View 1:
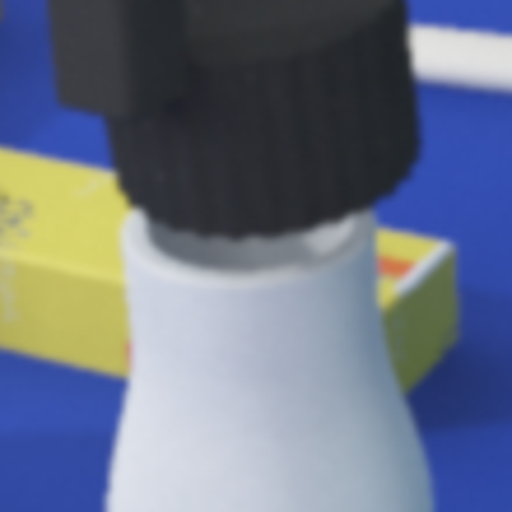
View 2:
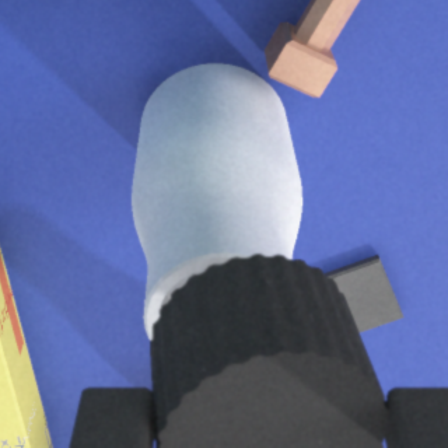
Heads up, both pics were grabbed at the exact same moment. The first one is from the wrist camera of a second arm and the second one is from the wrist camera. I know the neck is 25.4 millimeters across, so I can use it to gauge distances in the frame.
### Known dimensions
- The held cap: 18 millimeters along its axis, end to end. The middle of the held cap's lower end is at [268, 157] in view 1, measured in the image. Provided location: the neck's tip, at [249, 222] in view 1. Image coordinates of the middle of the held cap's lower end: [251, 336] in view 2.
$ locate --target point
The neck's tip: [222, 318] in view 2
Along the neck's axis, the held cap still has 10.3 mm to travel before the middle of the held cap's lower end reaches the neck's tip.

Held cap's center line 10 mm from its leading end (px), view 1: [255, 64]
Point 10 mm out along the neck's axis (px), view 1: [242, 131]
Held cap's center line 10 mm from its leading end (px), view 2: [263, 391]
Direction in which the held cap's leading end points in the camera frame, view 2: [-0.15, -0.39, 0.91]
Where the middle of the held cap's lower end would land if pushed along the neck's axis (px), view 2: [247, 288]
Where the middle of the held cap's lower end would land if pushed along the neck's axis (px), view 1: [275, 252]
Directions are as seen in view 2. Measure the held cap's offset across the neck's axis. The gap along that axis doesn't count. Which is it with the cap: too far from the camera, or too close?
Too close to the camera, 6 mm.
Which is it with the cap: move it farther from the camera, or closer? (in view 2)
Move it farther from the camera, 6 mm.
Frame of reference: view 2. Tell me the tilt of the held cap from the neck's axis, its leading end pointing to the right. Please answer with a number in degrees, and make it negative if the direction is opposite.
-6
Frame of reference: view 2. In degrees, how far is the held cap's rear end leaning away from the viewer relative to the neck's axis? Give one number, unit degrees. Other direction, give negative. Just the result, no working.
0
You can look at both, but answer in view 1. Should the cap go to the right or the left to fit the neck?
It should go to the left.
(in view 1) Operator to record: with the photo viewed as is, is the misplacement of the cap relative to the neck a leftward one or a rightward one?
Rightward
